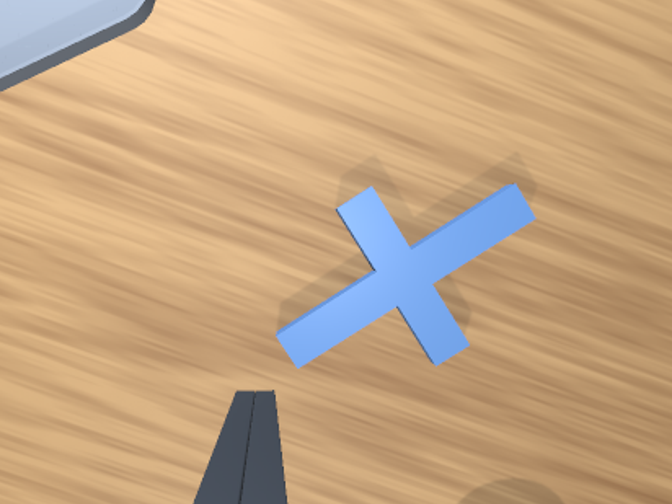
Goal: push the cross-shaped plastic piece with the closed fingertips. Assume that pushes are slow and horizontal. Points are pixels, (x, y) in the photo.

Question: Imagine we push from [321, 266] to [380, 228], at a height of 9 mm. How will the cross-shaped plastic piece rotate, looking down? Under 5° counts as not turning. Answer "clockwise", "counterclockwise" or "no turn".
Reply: clockwise
